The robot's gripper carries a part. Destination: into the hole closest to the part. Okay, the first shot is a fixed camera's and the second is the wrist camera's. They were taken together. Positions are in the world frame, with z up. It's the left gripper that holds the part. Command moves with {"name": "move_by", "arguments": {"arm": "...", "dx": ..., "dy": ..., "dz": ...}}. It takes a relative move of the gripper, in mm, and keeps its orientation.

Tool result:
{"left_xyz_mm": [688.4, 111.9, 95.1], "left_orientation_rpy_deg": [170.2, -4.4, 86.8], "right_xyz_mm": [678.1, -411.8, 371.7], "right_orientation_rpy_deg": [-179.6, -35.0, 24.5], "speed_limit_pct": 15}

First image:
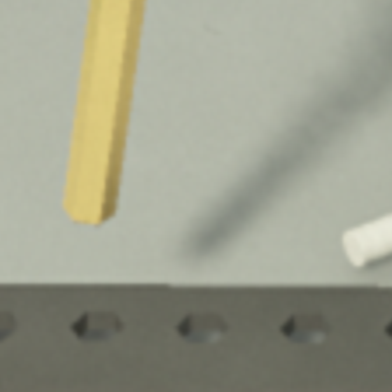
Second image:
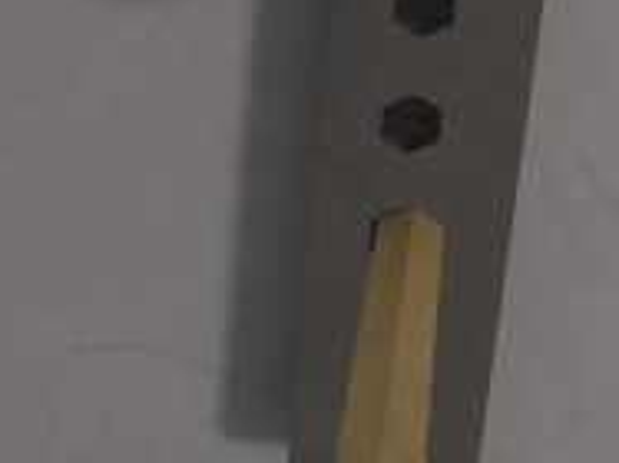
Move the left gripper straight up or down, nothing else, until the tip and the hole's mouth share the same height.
{"name": "move_by", "arguments": {"arm": "left", "dx": 0.0, "dy": 0.0, "dz": -26.4}}
